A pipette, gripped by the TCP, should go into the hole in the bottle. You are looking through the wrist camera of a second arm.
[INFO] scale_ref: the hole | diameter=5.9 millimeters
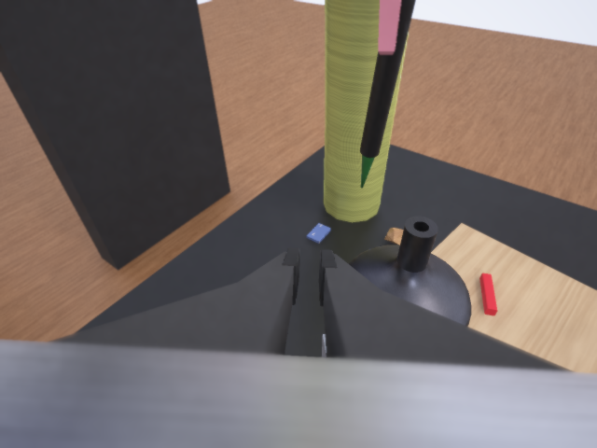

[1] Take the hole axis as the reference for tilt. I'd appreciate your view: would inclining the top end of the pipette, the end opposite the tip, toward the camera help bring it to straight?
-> No
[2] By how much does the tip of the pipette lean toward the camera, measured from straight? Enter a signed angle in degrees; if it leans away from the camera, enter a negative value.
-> -9°
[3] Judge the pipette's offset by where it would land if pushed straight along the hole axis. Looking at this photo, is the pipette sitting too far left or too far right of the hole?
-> It's sitting too far left.
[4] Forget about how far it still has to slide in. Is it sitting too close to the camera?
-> No
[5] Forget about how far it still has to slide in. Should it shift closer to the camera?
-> Yes
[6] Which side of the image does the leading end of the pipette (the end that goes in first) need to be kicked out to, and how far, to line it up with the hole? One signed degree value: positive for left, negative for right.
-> -5°
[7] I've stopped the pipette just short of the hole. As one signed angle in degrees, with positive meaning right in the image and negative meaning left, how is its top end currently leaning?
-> 5°
